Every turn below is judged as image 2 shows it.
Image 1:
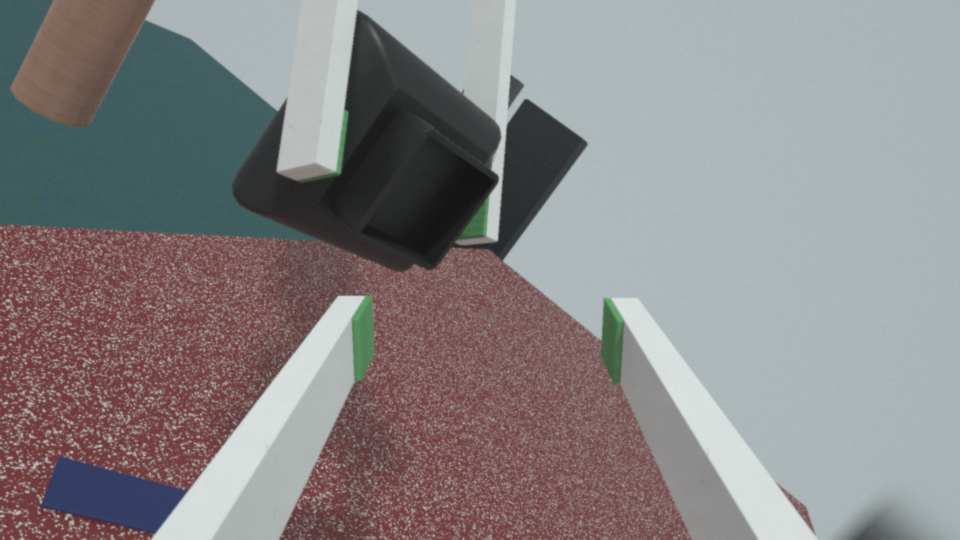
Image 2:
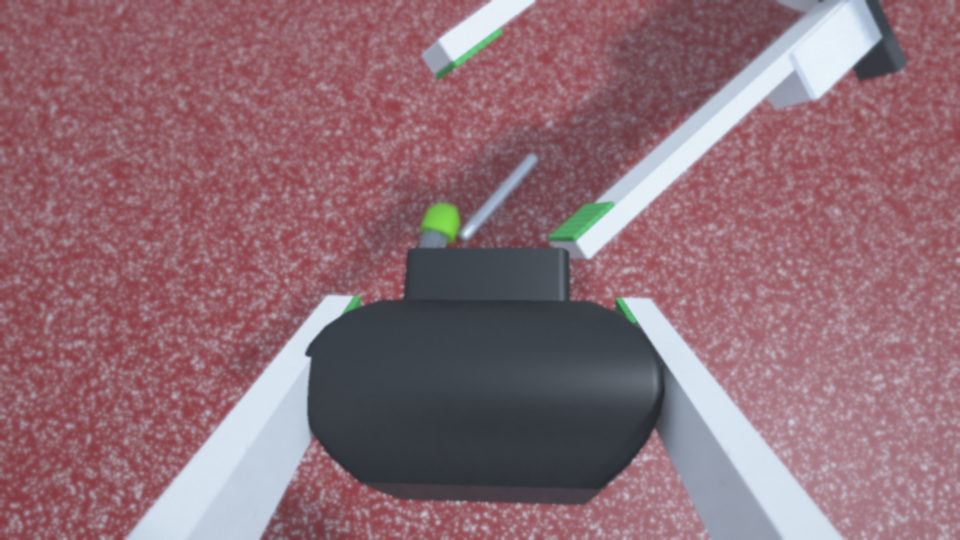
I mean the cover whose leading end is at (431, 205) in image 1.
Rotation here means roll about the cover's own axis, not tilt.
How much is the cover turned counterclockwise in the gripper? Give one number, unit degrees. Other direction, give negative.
3.8
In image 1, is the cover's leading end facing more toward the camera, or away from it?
toward
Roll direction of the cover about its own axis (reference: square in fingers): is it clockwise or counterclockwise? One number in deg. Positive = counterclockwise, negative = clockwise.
3.8
